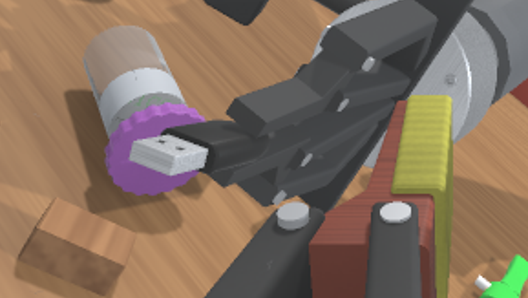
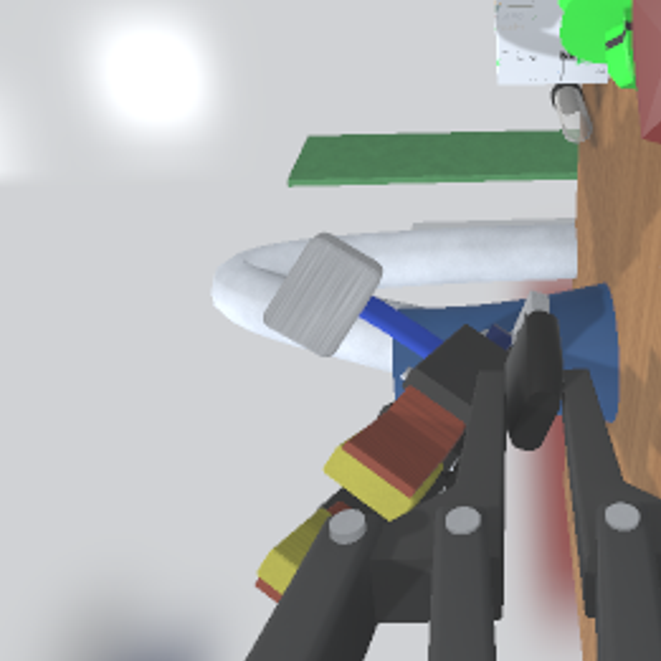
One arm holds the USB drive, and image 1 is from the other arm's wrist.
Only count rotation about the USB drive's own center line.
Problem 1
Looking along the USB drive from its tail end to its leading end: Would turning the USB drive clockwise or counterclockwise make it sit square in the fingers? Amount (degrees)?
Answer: Counterclockwise, 21°
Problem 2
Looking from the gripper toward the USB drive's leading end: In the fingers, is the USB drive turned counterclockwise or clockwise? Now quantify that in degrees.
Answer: Clockwise, 21°
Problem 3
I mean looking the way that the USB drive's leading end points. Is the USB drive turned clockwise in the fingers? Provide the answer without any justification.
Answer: Yes
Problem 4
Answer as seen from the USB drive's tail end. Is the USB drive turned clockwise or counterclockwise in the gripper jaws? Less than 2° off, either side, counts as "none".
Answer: Clockwise
